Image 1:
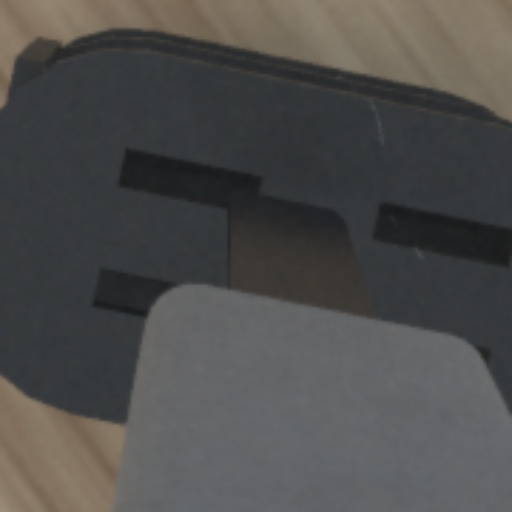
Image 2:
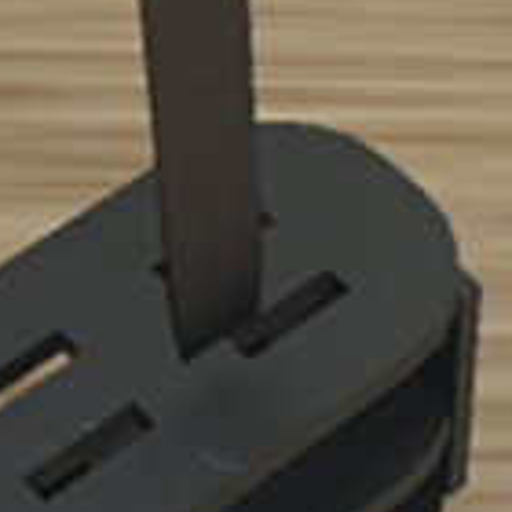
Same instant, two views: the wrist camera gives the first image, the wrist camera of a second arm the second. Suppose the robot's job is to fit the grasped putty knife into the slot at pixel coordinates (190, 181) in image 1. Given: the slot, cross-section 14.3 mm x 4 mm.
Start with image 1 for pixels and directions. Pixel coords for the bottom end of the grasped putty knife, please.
[284, 202]
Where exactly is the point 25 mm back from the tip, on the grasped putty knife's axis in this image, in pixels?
[291, 246]
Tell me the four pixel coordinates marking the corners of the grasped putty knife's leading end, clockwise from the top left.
[235, 189], [334, 209], [333, 214], [234, 194]
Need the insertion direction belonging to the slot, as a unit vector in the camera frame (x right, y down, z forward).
[-0.04, 0.02, 1.00]
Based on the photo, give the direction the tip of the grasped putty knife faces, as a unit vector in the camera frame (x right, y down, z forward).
[-0.01, -0.01, 1.00]
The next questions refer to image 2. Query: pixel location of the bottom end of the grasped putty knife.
[220, 338]
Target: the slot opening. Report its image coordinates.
[289, 313]
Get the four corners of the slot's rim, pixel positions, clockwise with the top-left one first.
[224, 337], [328, 266], [353, 289], [249, 360]
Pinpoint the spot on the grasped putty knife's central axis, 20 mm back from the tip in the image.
[210, 204]
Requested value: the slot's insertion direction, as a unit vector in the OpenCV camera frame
[0.00, 0.60, 0.80]
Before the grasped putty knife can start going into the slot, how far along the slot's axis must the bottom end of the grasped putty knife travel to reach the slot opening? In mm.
4 mm
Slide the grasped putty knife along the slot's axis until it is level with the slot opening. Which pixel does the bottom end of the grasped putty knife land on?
[222, 363]
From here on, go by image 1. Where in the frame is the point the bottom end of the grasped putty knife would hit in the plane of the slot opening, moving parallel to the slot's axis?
[282, 196]
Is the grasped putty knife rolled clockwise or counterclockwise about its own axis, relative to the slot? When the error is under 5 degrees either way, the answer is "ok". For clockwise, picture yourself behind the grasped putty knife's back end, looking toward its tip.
ok
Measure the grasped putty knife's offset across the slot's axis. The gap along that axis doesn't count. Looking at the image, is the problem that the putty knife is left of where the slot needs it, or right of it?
It's right of it.
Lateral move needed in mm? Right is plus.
-9 mm
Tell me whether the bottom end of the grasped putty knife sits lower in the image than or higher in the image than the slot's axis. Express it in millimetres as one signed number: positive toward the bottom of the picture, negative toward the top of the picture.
2
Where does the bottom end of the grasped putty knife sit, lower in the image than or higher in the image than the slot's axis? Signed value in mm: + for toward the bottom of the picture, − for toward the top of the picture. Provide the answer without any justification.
2
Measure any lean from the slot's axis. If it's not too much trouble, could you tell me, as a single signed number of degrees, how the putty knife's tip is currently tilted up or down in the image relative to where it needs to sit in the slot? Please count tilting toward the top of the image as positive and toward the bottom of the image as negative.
+2°
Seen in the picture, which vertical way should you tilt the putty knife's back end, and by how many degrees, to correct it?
Up, 2°
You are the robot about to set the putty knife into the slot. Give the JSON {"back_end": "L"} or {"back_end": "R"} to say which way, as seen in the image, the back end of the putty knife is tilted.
{"back_end": "L"}
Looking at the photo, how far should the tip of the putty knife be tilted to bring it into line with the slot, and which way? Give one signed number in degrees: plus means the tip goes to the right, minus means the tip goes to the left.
-2°
